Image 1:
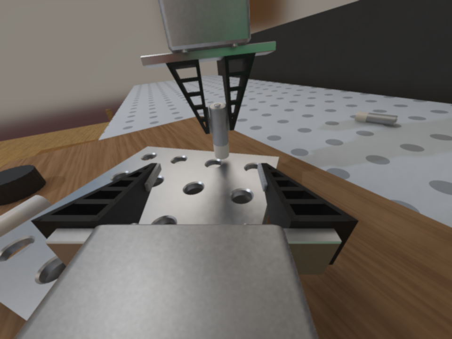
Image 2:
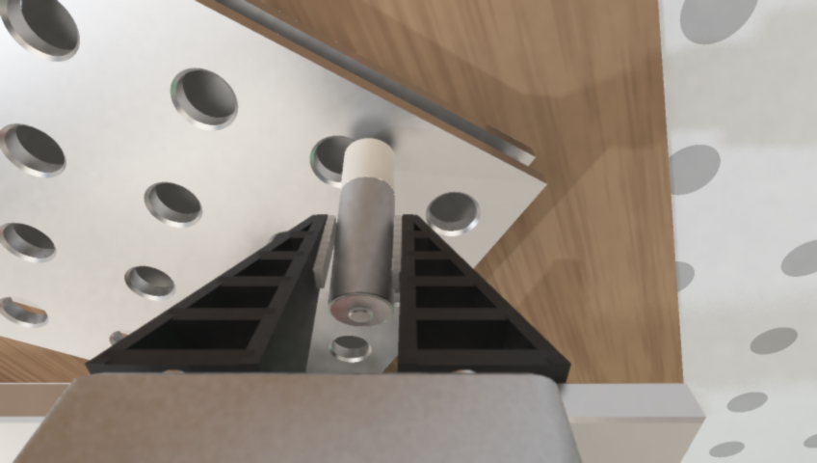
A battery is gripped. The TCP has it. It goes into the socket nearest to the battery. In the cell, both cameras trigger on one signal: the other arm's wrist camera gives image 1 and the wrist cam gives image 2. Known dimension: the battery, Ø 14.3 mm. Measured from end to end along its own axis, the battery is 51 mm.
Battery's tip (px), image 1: (222, 155)
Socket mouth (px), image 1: (213, 163)
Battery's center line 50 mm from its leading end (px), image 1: (217, 105)
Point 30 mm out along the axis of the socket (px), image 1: (209, 134)
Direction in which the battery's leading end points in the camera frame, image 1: [0.06, 0.74, 0.67]
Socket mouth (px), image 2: (339, 162)
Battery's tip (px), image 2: (370, 157)
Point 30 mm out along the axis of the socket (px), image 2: (326, 224)
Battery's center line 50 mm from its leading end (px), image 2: (360, 311)
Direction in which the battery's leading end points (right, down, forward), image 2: [-0.01, -0.76, 0.65]
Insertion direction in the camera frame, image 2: [0.00, -0.63, 0.78]
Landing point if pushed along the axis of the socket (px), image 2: (371, 148)
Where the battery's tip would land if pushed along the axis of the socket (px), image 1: (222, 159)

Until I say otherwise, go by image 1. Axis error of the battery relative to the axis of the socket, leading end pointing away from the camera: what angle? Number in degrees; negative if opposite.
+11

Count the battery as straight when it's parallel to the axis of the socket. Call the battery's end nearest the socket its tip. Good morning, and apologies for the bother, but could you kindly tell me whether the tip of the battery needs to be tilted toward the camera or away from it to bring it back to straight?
Toward

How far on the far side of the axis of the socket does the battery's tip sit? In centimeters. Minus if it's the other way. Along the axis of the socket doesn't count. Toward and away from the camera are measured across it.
+0.5

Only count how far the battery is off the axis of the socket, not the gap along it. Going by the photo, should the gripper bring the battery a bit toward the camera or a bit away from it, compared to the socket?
A bit toward the camera, 5 mm.

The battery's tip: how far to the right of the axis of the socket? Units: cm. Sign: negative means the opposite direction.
+0.9

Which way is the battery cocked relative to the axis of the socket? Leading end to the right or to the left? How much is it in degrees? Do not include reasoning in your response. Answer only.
Left, 1 degree

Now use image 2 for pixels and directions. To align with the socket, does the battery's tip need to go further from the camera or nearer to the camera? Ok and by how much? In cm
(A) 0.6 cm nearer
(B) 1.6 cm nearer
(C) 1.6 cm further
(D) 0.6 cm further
D

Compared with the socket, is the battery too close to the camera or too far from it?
Too close
